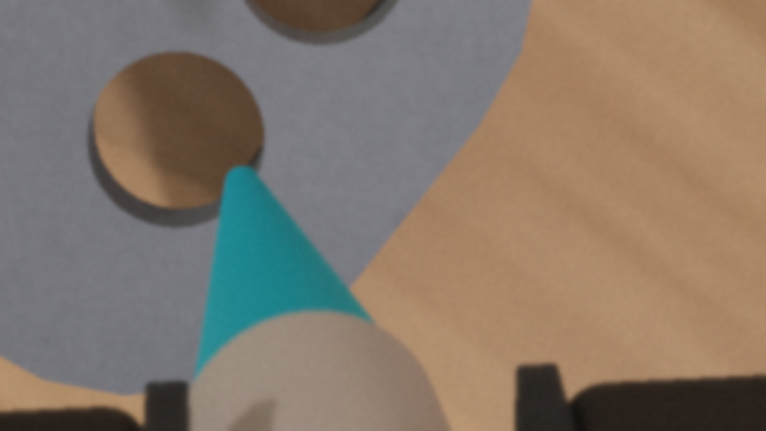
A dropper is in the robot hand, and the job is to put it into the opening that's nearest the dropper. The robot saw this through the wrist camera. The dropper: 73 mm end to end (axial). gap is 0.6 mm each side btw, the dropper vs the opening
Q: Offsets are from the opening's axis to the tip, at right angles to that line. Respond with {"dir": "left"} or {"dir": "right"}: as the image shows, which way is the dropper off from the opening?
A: {"dir": "right"}
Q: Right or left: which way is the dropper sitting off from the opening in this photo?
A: right
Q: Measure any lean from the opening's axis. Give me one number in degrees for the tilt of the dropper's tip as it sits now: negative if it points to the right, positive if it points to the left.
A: +7°
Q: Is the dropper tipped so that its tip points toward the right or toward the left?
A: Its tip points toward the left.
